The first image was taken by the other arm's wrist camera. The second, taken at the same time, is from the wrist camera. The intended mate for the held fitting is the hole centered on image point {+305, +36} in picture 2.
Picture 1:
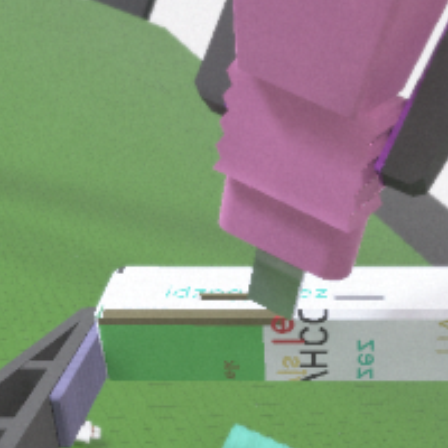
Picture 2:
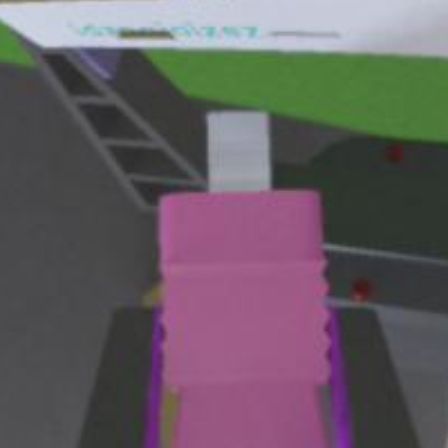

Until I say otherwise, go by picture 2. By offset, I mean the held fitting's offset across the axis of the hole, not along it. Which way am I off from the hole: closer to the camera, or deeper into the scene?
Deeper into the scene.

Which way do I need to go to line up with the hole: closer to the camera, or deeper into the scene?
Closer to the camera.

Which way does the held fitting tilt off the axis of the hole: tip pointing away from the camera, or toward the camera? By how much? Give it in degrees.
Away, 1°

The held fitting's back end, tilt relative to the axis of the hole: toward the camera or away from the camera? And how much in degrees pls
Toward, 1°

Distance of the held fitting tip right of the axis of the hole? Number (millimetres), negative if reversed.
-7.5

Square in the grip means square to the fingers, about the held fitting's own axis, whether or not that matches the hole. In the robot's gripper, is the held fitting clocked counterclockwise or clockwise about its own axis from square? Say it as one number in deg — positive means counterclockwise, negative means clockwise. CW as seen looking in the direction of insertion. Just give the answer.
0

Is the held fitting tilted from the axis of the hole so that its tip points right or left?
Left

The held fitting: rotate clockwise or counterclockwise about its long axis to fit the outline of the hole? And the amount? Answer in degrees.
Counterclockwise, 27°

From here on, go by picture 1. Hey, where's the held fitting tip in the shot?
(270, 307)

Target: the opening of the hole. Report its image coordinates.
(360, 296)

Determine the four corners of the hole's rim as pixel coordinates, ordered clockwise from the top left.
(335, 293), (384, 293), (385, 299), (335, 299)

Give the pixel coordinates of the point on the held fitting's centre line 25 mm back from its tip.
(297, 188)

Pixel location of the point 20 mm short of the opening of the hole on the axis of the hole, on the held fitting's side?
(362, 205)

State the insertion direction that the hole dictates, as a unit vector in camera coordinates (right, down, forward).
[-0.01, 0.83, 0.56]

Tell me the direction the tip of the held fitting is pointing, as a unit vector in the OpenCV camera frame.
[-0.23, 0.75, 0.62]

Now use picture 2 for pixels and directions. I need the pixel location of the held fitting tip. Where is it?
(237, 113)

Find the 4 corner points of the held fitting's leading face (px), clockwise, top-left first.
(209, 112), (265, 111), (265, 114), (209, 115)

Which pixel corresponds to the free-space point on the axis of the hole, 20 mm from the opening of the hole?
(276, 170)

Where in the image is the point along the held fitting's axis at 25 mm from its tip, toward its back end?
(242, 267)

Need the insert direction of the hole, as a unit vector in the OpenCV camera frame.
[0.22, -0.97, 0.14]

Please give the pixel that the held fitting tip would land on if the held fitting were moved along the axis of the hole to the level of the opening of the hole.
(246, 75)

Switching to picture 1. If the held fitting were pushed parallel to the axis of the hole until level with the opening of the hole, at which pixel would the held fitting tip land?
(272, 338)

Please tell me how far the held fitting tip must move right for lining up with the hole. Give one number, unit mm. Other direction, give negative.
17.3
